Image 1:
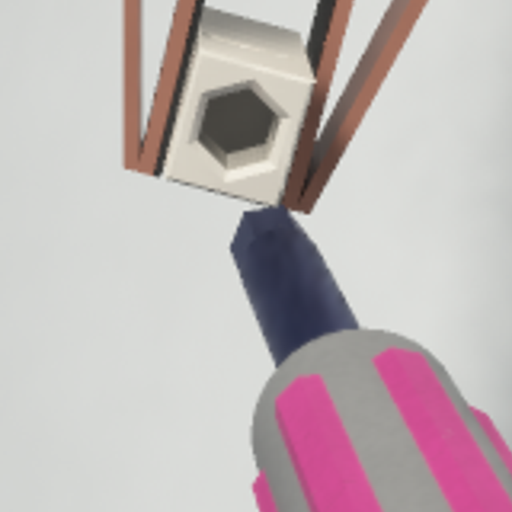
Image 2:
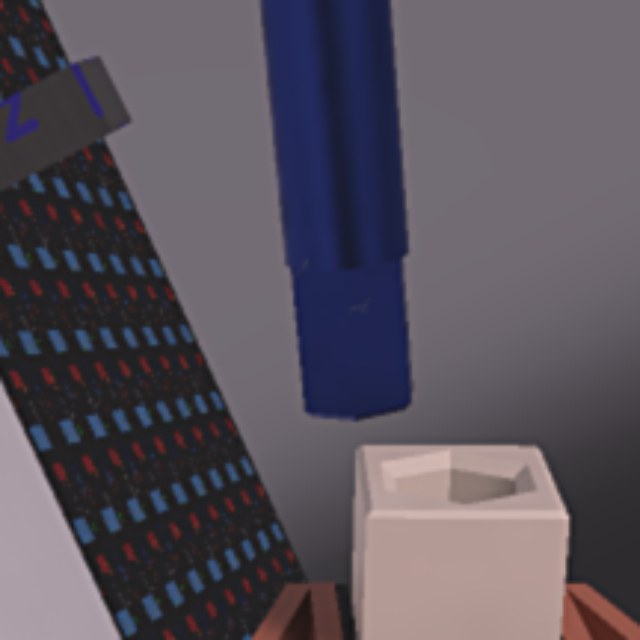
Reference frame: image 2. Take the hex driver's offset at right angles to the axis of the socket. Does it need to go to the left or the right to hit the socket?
right
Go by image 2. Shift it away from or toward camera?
Toward
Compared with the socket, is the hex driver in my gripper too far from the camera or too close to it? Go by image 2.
It's too far from the camera.
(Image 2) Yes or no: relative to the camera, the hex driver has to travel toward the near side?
Yes
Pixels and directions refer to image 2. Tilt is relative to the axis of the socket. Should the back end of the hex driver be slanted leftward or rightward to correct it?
It should be slanted rightward.
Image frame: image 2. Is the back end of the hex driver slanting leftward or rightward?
It slants leftward.
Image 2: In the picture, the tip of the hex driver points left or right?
right
